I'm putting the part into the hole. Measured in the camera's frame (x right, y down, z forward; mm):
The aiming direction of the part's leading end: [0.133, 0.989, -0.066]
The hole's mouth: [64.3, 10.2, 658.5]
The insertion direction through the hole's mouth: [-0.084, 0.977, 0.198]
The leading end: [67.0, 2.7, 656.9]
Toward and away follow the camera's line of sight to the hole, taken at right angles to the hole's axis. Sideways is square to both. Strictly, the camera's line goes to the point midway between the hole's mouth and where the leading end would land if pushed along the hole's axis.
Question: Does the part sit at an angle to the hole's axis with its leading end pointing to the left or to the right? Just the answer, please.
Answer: right
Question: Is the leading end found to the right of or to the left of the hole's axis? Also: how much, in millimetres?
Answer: 2 mm right
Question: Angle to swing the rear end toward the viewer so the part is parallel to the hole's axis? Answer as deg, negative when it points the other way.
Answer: 14
